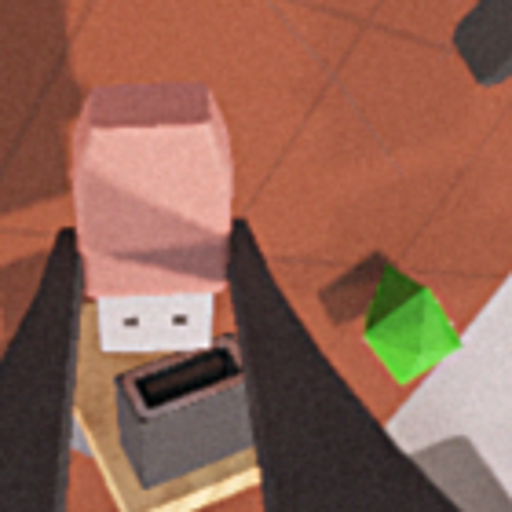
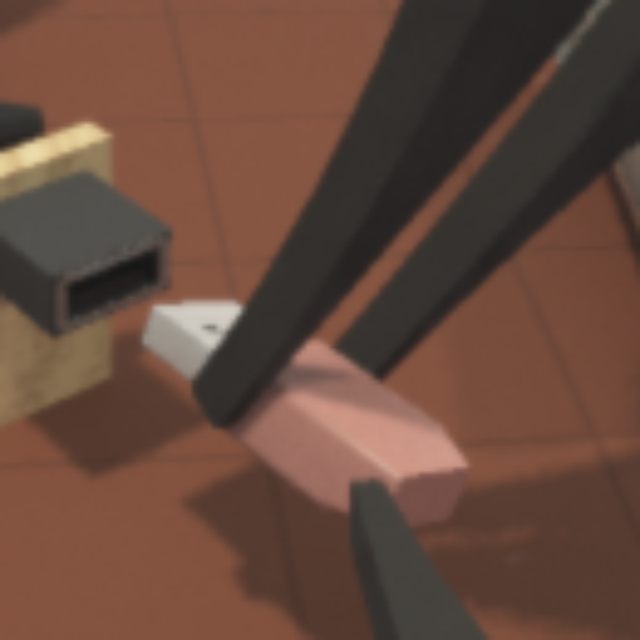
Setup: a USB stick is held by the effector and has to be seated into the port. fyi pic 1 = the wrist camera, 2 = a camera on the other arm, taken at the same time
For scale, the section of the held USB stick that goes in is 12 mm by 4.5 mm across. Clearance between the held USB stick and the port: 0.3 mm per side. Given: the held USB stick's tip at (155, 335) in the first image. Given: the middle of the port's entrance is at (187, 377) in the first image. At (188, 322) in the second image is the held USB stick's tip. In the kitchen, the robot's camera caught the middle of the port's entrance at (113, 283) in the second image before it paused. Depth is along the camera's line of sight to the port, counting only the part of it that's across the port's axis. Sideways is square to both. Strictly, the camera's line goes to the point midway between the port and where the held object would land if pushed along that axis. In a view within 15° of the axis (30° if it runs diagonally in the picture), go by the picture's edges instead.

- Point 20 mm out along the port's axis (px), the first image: (187, 268)
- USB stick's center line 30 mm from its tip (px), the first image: (151, 143)
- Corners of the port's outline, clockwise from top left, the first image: (130, 379), (225, 343), (244, 373), (147, 411)
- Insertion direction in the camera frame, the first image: [0.10, 0.77, 0.64]
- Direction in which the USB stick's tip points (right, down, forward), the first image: [0.09, 0.75, 0.65]
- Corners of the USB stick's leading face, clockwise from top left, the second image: (152, 303), (236, 302), (222, 340), (139, 342)
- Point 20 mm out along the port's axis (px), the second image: (234, 377)
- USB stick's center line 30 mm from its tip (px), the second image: (389, 471)
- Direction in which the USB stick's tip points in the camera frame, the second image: [-0.54, -0.44, 0.72]
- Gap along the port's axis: 0.0086 m
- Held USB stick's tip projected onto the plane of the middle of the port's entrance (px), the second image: (139, 284)
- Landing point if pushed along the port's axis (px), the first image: (156, 377)

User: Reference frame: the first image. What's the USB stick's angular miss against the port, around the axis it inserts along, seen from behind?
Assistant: 22.1 degrees clockwise

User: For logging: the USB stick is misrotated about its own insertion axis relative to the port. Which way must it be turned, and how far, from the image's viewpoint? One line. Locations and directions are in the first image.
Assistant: counterclockwise 22.1 degrees

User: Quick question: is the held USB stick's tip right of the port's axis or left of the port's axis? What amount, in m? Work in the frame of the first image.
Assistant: Left, 0.0037 m

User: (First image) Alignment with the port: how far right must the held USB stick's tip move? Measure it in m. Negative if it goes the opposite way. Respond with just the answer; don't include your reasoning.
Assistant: 0.0037
